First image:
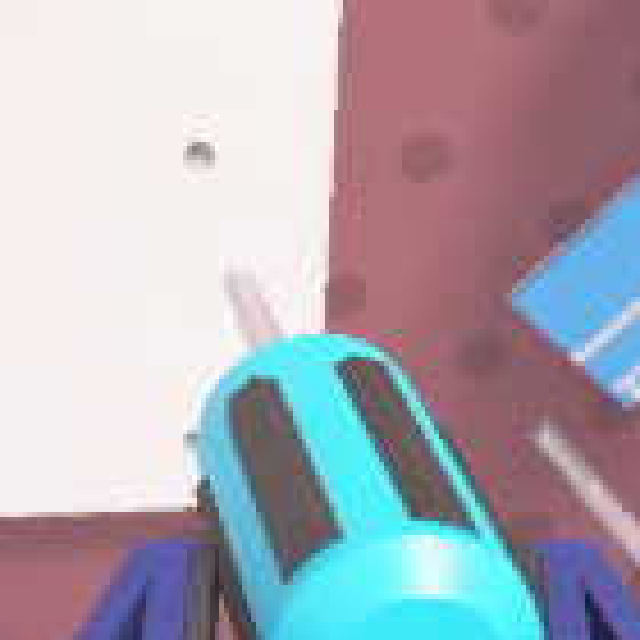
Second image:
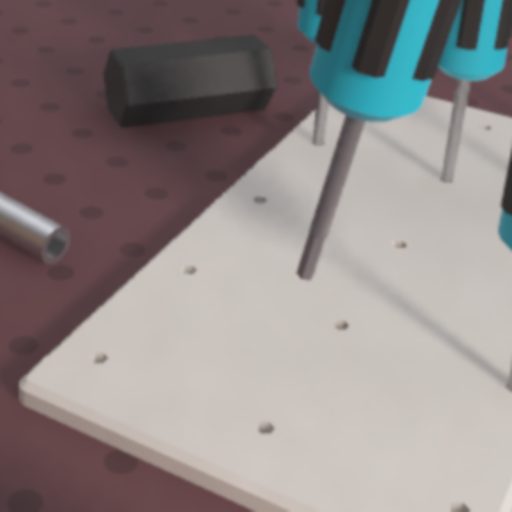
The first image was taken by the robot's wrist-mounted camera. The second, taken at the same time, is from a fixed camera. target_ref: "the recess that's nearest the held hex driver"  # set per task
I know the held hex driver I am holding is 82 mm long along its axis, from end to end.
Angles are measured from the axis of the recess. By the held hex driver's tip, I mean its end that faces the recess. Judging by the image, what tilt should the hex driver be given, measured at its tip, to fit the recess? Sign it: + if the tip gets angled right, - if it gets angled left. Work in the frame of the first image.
3°
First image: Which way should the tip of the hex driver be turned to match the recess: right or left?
Right
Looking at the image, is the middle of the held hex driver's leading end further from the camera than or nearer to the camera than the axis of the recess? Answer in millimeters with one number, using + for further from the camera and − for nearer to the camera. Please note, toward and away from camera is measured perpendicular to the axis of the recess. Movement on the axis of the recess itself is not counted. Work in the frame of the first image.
-4.4
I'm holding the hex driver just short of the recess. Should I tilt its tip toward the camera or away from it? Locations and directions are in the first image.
Toward the camera.
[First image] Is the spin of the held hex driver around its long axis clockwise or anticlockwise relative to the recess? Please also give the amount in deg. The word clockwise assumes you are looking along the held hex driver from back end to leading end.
Unclear from this view: probably between 8° clockwise and 26° anticlockwise. A closer look or another angle would help.
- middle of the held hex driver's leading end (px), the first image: [239, 280]
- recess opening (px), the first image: [199, 156]
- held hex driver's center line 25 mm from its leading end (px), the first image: [279, 372]
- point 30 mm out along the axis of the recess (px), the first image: [230, 284]
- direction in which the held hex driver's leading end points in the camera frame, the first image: [-0.19, -0.43, 0.88]
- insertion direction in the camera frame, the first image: [-0.17, -0.58, 0.80]
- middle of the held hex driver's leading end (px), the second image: [304, 275]
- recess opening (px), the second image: [265, 427]
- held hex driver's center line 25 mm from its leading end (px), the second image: [340, 163]
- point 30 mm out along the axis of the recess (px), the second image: [278, 301]
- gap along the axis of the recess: 37.5 mm
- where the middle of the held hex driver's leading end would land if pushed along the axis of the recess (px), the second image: [286, 436]
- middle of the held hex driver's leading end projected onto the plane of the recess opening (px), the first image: [198, 120]
